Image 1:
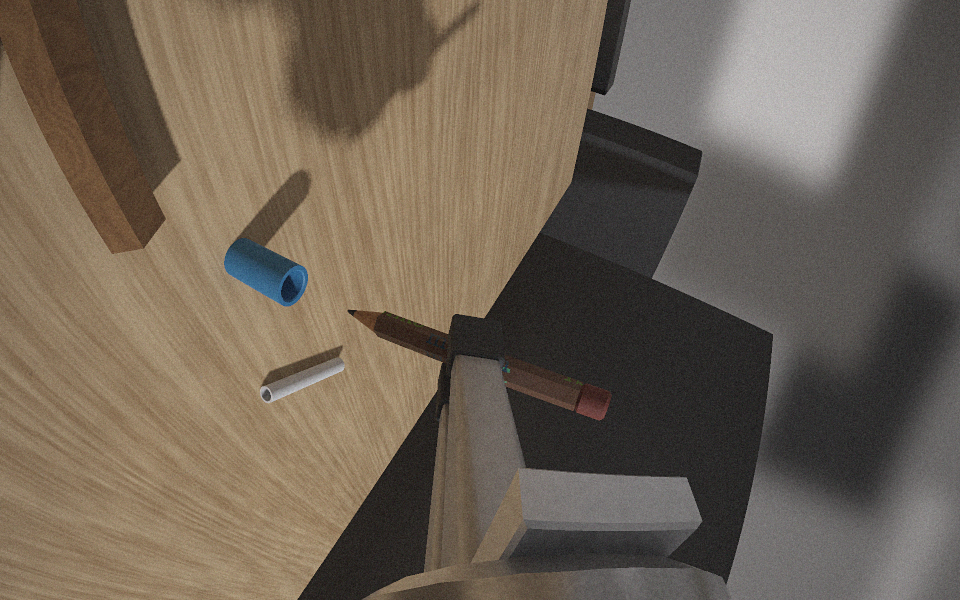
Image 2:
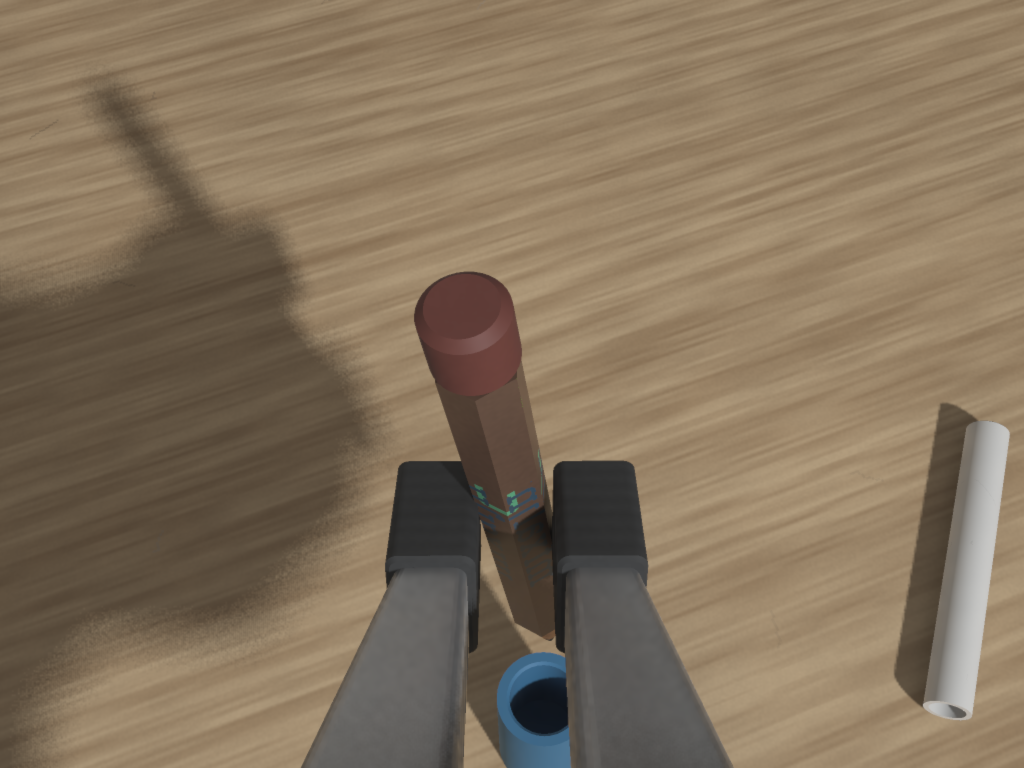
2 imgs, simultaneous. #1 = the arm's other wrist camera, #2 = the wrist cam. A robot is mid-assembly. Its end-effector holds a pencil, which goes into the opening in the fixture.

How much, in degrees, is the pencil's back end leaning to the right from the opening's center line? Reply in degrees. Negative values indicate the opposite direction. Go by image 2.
-6
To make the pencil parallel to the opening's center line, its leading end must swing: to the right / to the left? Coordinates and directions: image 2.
Left
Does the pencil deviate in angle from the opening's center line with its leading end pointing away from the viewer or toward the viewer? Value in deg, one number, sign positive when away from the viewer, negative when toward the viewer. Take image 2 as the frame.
+1
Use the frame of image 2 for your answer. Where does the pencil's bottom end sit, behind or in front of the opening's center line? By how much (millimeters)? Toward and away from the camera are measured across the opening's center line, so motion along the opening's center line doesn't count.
2.6 mm behind
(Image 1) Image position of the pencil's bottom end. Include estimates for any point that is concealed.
[348, 310]
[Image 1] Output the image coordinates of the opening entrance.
[293, 286]
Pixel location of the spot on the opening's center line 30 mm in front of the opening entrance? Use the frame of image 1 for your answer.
[355, 319]
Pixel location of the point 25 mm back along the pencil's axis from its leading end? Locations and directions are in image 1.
[407, 334]
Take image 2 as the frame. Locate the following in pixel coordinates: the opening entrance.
[544, 698]
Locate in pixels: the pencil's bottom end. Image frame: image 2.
[550, 638]
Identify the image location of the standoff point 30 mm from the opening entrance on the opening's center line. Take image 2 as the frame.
[547, 642]
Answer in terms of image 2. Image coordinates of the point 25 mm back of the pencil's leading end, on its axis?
[534, 580]
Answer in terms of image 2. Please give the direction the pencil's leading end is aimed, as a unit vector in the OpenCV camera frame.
[0.11, 0.51, 0.85]
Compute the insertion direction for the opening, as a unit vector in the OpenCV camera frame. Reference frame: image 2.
[0.00, 0.51, 0.86]
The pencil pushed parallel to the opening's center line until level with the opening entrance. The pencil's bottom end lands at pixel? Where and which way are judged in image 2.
[546, 683]
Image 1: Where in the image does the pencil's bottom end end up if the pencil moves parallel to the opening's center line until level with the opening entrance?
[297, 284]
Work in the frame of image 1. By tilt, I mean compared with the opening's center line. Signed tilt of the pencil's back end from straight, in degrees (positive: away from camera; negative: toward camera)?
-4°
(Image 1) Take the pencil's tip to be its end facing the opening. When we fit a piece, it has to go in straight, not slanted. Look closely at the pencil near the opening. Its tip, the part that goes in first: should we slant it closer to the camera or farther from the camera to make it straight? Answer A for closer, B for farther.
A
